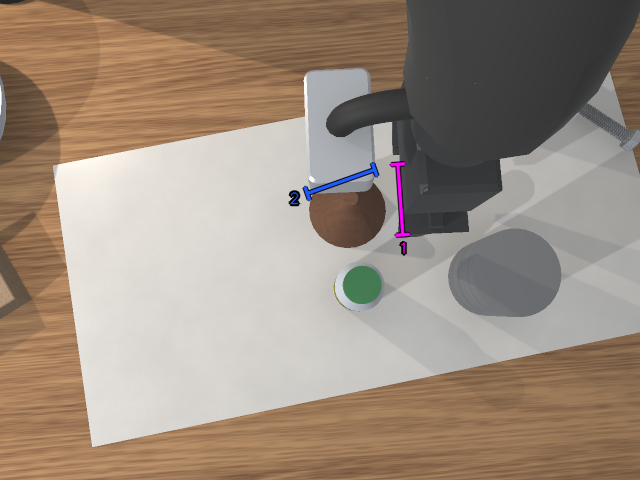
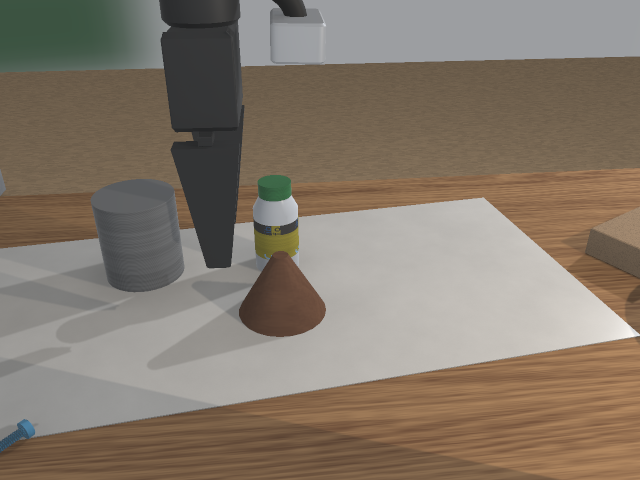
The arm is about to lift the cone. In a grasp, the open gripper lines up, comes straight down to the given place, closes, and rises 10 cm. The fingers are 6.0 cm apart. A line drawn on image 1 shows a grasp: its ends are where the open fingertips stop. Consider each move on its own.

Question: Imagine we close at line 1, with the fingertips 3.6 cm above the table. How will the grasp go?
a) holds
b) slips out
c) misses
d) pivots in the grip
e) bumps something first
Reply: c

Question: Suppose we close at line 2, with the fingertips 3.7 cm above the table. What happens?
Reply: A finger catches its edge, and pushes it aside.
